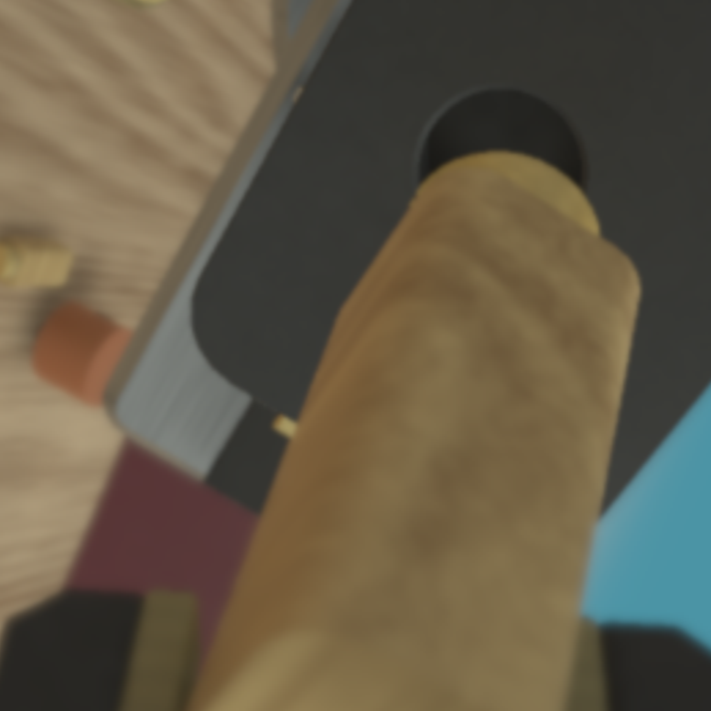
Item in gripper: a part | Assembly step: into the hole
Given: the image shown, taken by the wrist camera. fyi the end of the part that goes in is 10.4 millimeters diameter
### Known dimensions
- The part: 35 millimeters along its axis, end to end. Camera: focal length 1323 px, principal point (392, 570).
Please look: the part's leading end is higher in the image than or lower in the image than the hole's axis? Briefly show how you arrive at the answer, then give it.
Tip at (503, 238), hole at (499, 175)
Gap along the axis ≈ 18.9 mm
Pushed straight in, it lands at (515, 159)
Its miss has a component of 16.8 px up in the image
Scale that way ≈ 15.55 px/mm
Offset = 16.8 / 15.55 = 1.1 mm
Answer: Higher

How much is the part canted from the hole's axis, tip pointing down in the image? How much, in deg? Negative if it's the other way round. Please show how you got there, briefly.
Tip at (503, 238)
30 mm back along its center line: (379, 667)
If it were straight, that would be at (463, 481)
The difference has a component of 210.7 px down in the image
At about 24.25 px/mm, that's 210.7 / 24.25 = 8.7 mm
Its rear end leans asin(8.7 / 30) = 17° that way, so its tip points up in the image
Answer: -17

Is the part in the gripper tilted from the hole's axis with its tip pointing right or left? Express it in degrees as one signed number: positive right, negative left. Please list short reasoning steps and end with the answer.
Tip at (503, 238)
30 mm back along its center line: (379, 667)
If it were straight, that would be at (463, 481)
The difference has a component of 85.4 px left
At about 27.9 px/mm, that's 85.4 / 27.9 = 3.1 mm
Its rear end leans asin(3.1 / 30) = 6° that way, so its tip points right
Answer: 6
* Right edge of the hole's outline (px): (581, 178)
